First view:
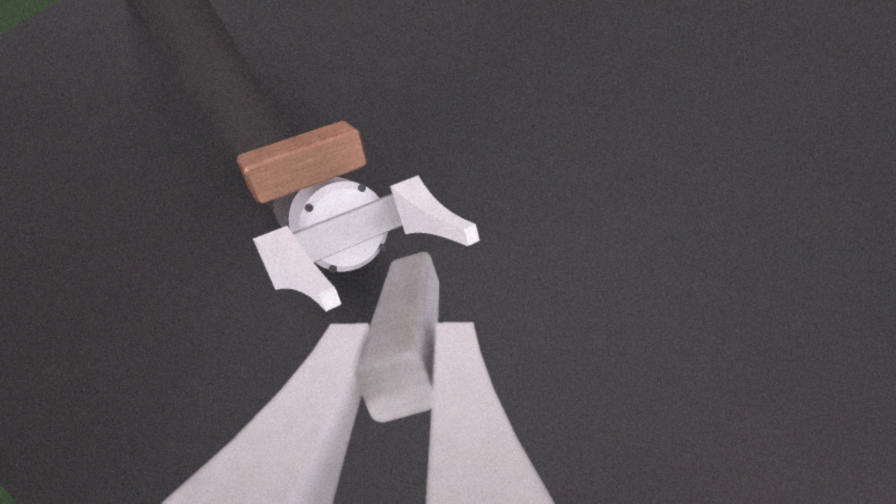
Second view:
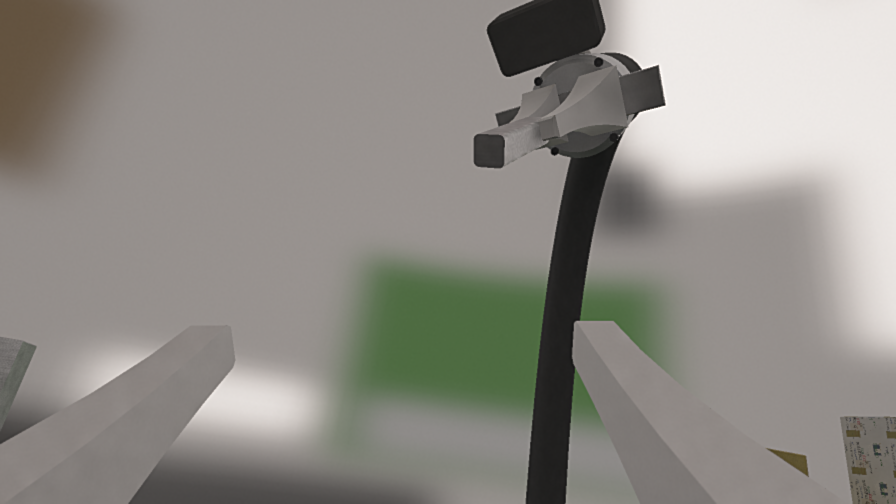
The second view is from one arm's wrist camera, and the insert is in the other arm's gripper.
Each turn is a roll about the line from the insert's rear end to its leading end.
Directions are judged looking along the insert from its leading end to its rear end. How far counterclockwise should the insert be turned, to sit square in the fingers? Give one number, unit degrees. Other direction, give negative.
16
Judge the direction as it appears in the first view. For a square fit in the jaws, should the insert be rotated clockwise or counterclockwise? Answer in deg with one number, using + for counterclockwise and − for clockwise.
-16
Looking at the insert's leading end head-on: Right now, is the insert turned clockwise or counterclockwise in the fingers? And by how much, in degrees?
clockwise, 16°
